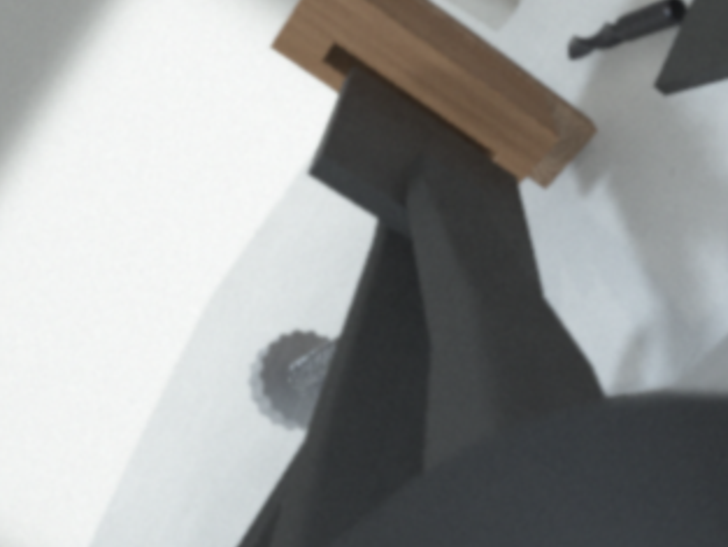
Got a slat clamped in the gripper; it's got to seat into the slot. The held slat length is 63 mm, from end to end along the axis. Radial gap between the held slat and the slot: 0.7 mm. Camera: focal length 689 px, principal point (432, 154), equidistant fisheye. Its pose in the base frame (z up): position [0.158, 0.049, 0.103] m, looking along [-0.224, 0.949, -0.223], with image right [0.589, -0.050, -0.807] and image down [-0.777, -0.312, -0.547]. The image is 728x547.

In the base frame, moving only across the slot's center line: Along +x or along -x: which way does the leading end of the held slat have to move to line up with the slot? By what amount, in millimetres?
-x, 0.8 mm
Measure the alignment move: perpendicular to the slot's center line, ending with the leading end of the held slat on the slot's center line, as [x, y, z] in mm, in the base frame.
[-0.8, 0.1, 7.7]
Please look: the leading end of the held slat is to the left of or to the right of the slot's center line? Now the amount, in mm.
Right, 7.1 mm
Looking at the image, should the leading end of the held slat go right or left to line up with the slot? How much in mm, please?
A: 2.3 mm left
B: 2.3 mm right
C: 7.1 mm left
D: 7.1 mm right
C
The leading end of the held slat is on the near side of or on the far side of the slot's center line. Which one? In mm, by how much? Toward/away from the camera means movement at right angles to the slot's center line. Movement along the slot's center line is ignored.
Far side, 3.1 mm
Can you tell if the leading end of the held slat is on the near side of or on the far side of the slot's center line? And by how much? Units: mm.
Far side, 3.1 mm
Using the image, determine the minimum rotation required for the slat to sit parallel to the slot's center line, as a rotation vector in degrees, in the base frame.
[-1, 0, -1]
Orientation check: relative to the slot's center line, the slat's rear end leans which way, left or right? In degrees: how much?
Right, 1.4 degrees
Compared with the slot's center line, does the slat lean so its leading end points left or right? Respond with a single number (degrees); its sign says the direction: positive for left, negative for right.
1.4
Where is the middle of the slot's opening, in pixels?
(411, 109)
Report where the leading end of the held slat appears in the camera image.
(432, 130)
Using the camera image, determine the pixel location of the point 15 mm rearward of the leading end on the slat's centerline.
(432, 150)
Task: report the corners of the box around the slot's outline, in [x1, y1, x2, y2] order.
[321, 42, 498, 172]
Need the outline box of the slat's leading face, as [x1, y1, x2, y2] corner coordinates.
[343, 65, 517, 190]
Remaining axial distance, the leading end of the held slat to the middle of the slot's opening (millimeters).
7.2 mm
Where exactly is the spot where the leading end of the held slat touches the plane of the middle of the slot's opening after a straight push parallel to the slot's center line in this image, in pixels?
(433, 121)
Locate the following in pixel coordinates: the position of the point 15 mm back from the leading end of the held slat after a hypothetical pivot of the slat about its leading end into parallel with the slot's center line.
(431, 150)
